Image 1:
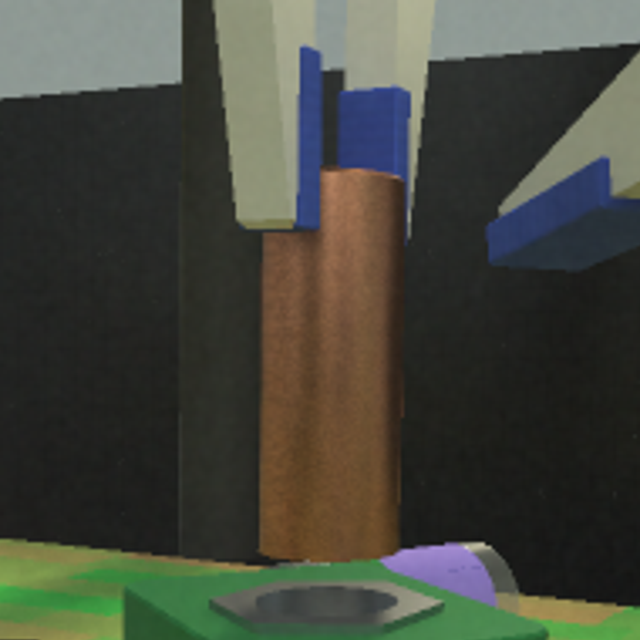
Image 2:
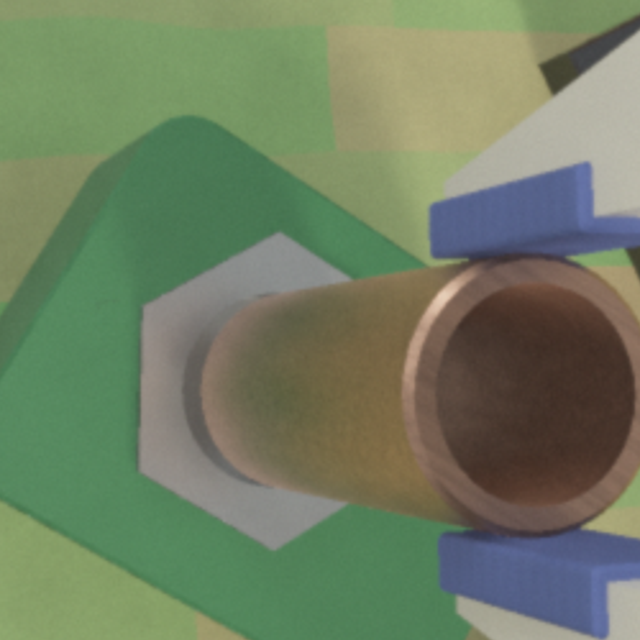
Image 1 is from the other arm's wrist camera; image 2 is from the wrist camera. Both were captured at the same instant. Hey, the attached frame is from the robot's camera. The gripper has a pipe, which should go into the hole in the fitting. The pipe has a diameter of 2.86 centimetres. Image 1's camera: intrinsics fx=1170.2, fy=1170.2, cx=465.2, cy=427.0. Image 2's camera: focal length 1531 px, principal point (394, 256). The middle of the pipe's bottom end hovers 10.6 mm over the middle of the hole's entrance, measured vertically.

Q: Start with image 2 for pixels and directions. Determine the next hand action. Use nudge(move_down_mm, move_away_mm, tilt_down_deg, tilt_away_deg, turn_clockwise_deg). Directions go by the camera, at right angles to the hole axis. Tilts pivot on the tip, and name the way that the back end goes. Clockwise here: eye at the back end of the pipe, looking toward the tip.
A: nudge(0.0, 0.3, 0, 0, 0)
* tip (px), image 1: (329, 549)
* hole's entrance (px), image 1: (327, 600)
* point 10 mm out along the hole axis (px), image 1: (327, 552)
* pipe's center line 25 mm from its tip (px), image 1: (331, 427)
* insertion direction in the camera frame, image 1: [-0.02, 1.00, 0.06]
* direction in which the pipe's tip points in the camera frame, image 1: [-0.02, 1.00, 0.06]
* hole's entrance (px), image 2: (276, 389)
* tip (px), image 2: (297, 390)
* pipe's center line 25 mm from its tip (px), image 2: (358, 391)
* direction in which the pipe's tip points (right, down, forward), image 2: [-0.38, 0.08, 0.92]
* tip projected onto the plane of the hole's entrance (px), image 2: (274, 389)
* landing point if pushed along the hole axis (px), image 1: (328, 600)
